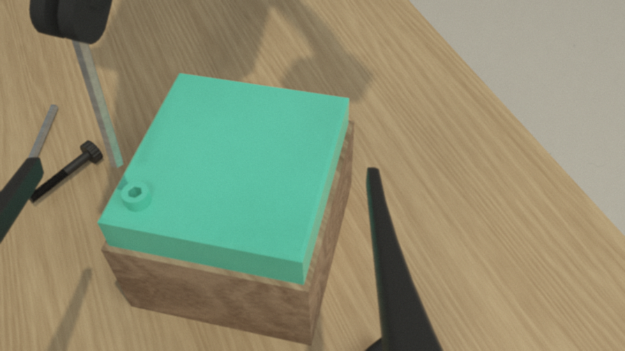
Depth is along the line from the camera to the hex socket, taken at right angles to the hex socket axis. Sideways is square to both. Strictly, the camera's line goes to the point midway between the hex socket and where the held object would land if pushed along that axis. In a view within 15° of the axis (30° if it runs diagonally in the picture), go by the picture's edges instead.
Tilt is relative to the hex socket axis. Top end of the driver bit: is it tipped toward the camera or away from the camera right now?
away
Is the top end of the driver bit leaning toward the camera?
No
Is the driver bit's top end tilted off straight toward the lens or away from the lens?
Away from the lens, 6 degrees.
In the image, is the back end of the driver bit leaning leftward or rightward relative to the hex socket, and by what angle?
Rightward, 4°
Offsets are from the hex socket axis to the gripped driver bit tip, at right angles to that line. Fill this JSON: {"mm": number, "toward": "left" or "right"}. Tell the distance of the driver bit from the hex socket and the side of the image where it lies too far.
{"mm": 1.5, "toward": "left"}
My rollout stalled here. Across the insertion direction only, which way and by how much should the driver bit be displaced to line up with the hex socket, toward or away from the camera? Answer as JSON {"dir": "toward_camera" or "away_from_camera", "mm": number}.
{"dir": "toward_camera", "mm": 2.9}
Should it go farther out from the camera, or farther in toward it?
Farther in toward the camera, 2.9 mm.
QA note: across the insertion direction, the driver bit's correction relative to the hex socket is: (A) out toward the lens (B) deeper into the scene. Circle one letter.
A
